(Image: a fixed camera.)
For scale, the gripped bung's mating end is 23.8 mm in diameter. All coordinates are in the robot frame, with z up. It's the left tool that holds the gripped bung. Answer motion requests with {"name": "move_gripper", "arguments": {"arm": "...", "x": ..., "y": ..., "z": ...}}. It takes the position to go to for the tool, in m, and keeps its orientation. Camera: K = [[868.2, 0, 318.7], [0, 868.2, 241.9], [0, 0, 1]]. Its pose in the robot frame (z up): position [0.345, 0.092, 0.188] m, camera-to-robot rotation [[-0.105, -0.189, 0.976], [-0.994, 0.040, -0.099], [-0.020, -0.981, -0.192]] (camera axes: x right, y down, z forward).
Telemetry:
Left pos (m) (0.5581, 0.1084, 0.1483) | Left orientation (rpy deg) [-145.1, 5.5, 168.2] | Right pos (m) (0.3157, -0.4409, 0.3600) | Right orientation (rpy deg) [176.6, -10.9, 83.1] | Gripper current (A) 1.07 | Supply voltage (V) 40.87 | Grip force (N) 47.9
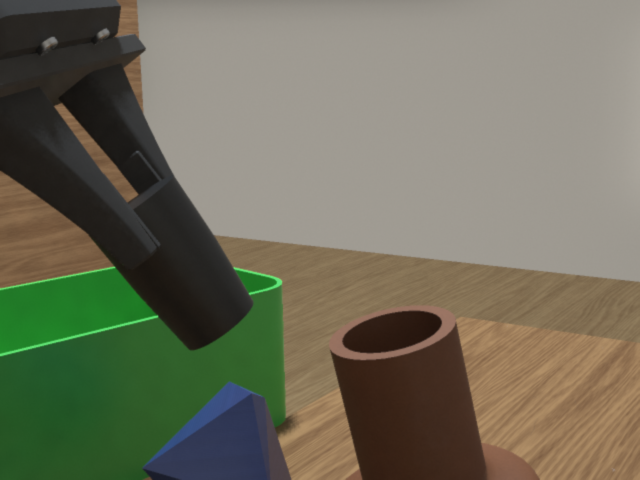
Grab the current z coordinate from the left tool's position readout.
0.1483
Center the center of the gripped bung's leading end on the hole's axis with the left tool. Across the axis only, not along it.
{"name": "move_gripper", "arguments": {"arm": "left", "x": 0.5379, "y": 0.0692, "z": 0.1560}}
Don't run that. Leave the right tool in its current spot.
{"name": "move_gripper", "arguments": {"arm": "right", "x": 0.3157, "y": -0.4409, "z": 0.3600}}
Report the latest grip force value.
47.9 N
